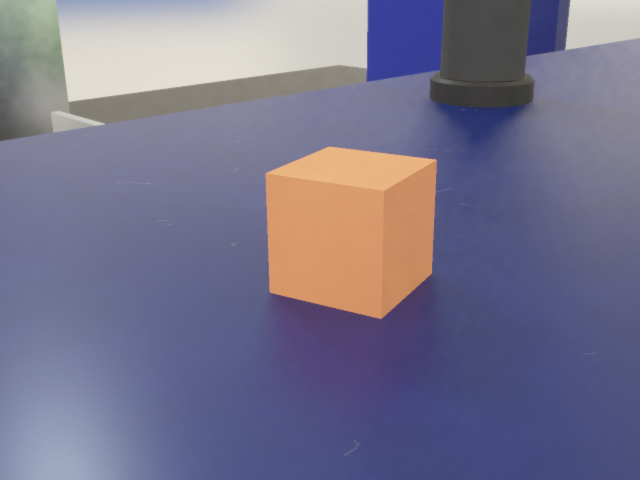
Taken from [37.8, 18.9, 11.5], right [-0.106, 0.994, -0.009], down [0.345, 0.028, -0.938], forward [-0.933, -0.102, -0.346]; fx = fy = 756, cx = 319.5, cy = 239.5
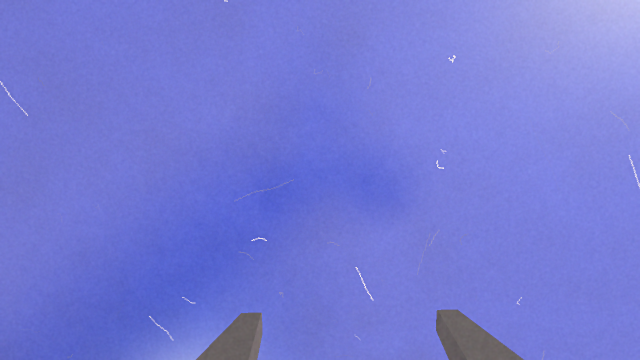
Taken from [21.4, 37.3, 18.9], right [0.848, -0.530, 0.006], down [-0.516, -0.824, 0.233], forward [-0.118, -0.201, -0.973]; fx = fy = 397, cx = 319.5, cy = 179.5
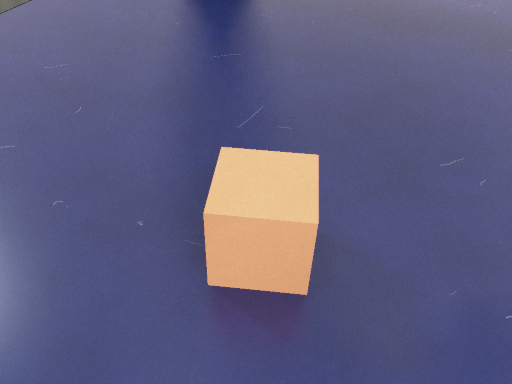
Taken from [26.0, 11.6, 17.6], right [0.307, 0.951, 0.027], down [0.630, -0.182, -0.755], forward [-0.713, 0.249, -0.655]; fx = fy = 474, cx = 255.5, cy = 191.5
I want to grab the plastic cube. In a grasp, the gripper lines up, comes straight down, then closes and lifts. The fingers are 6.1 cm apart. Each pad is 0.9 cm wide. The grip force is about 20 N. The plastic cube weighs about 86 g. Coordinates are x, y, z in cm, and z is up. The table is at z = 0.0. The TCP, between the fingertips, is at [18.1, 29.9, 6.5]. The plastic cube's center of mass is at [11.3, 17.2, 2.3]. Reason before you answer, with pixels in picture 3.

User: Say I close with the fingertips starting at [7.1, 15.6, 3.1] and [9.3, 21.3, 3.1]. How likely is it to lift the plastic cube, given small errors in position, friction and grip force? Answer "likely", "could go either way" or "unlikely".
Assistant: Open fingertips: [208, 158] and [329, 164]
Their height above the table: 3.1 cm
Way in: clear.
Between the pads: nothing. They close 0.5 cm to the side of it.
Answer: unlikely
